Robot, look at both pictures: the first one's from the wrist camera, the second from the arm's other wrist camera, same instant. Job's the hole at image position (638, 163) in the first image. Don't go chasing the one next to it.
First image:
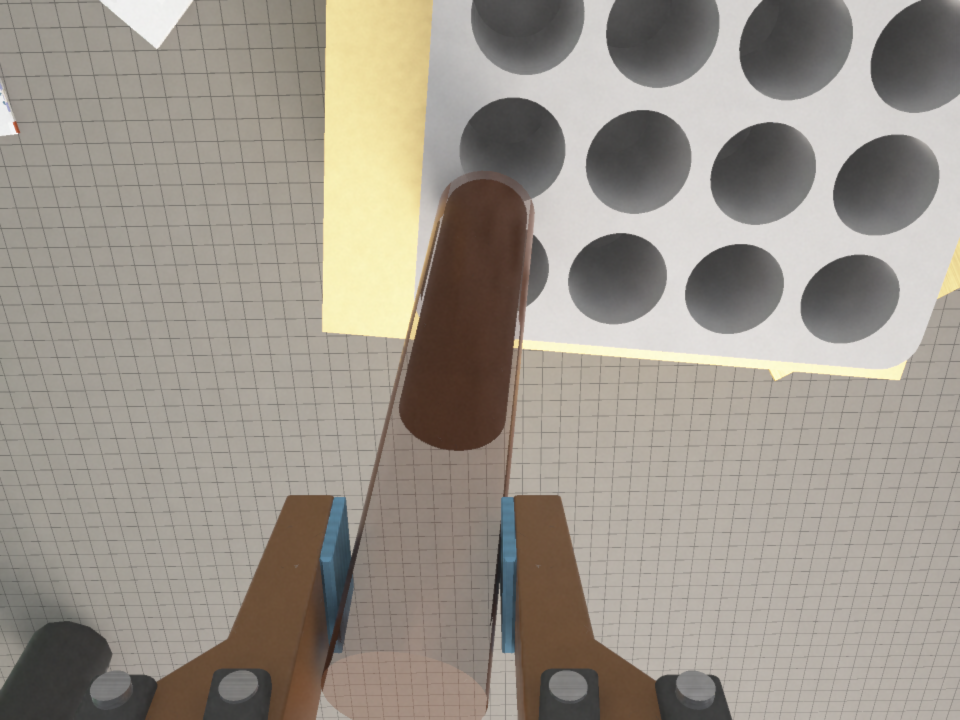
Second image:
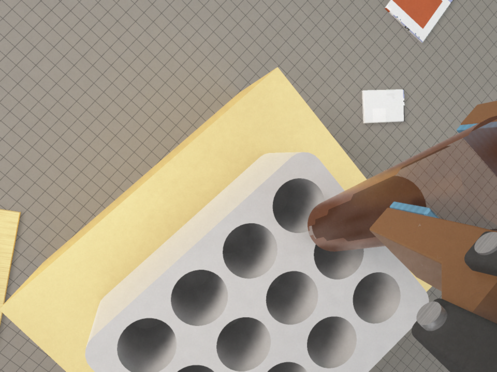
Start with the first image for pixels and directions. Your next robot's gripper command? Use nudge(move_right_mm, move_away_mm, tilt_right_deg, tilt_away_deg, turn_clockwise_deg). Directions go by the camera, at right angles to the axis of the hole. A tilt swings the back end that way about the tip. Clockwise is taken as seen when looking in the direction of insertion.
nudge(39.3, 0.5, 9, -12, 0)
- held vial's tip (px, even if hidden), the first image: x=486, y=211
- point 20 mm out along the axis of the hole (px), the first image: x=652, y=187
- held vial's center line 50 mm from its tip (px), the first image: x=464, y=341
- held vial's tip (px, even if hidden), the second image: x=332, y=225
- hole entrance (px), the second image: x=292, y=297
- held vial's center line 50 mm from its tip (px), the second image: x=371, y=214
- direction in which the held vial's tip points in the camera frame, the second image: [-0.11, 0.17, 0.98]
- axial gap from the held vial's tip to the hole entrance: 4.3 mm
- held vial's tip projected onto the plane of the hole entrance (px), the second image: x=328, y=224
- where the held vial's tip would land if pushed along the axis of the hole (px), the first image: x=486, y=206
